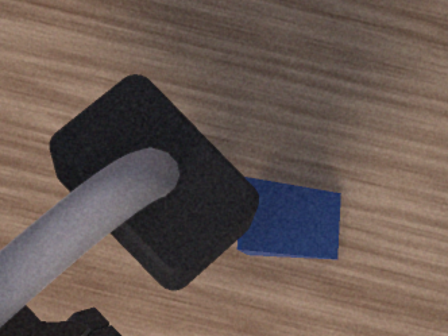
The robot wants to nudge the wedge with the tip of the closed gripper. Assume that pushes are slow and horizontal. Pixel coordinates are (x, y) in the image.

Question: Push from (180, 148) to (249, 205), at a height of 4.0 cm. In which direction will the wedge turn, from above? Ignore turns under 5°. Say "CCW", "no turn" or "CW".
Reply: no turn
